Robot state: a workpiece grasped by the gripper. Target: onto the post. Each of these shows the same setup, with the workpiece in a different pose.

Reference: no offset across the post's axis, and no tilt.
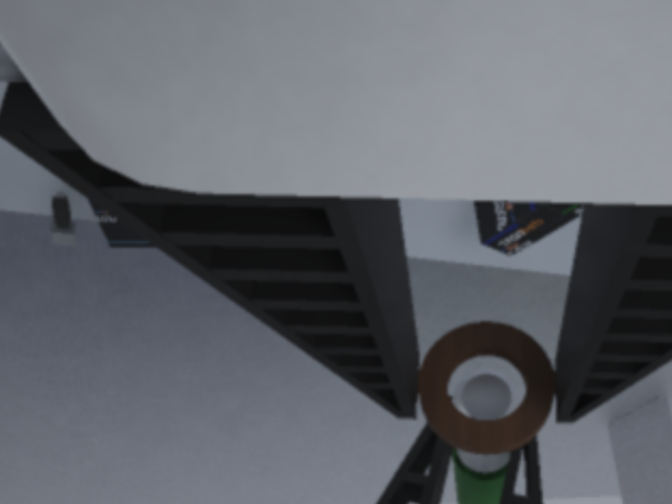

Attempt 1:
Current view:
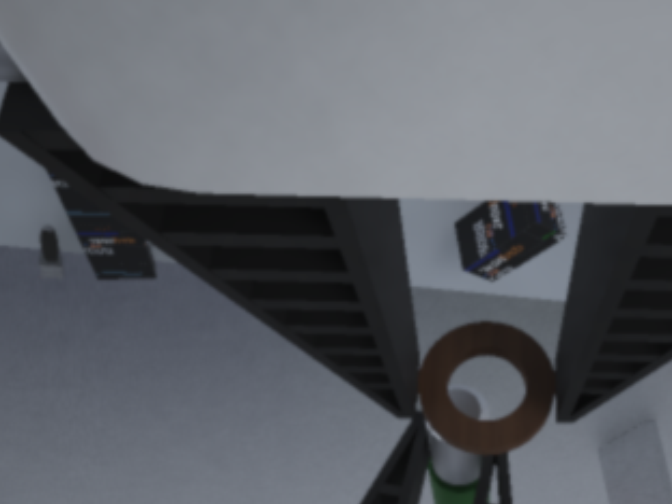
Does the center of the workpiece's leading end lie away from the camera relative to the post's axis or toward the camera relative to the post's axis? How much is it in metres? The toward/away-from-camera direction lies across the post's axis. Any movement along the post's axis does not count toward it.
toward, 0.0007 m

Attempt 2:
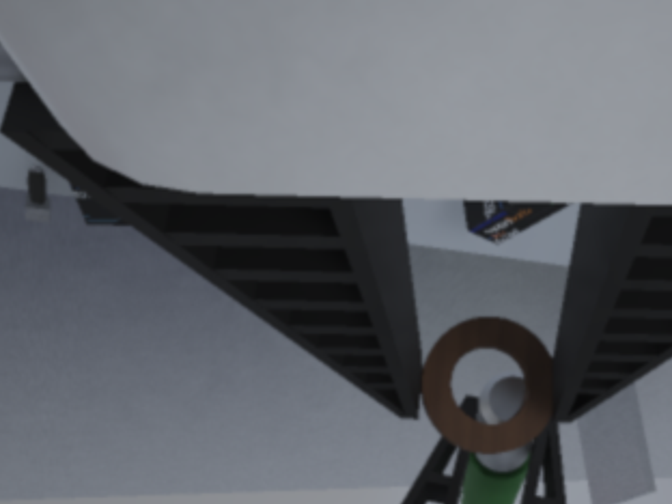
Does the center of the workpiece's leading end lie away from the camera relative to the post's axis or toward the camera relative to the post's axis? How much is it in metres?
0.0000 m

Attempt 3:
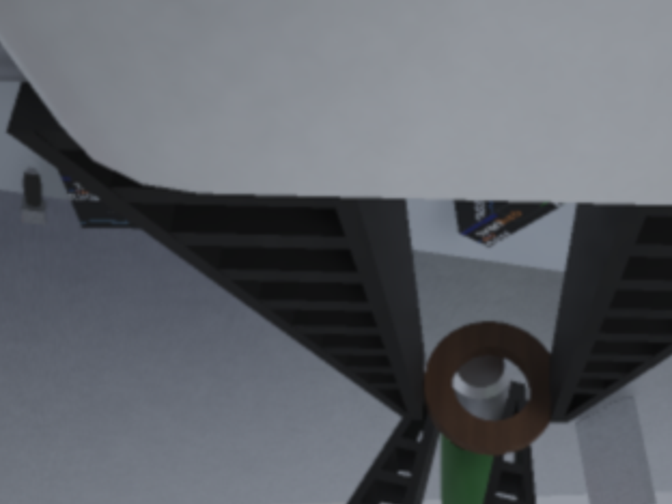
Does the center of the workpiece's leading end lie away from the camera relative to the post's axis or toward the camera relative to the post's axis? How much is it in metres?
toward, 0.0073 m

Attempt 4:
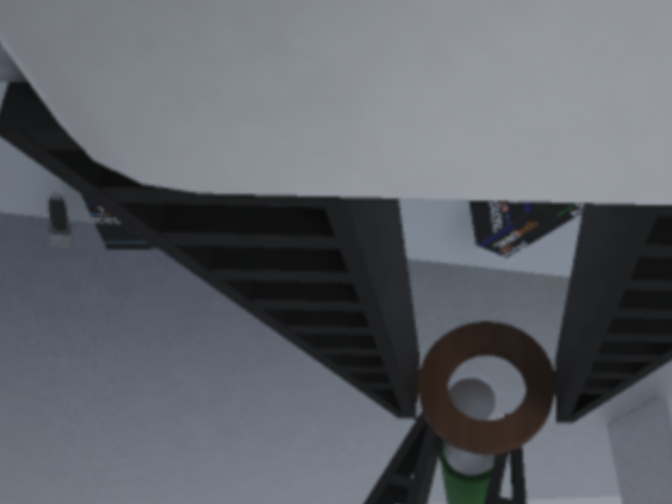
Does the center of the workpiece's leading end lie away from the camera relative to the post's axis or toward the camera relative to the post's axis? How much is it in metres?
0.0000 m
